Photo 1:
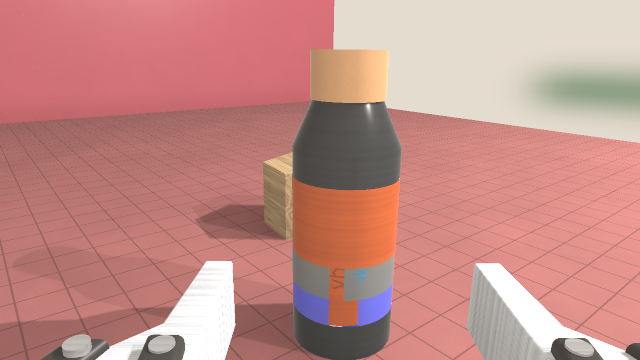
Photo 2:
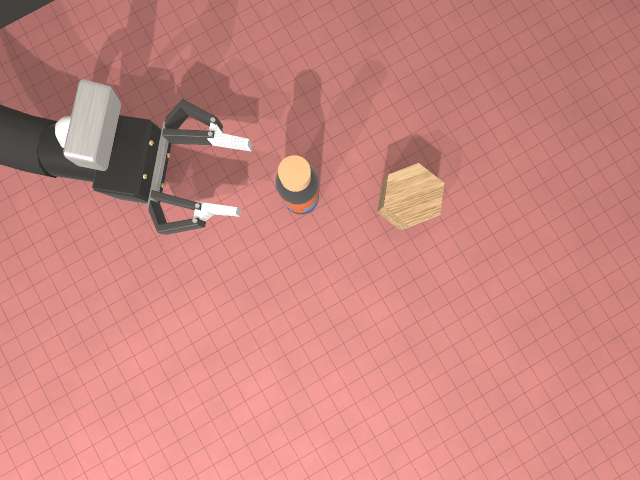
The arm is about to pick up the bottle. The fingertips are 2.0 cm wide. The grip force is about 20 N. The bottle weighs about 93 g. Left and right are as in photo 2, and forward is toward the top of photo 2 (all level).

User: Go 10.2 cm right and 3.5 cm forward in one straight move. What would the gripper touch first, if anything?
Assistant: The bottle
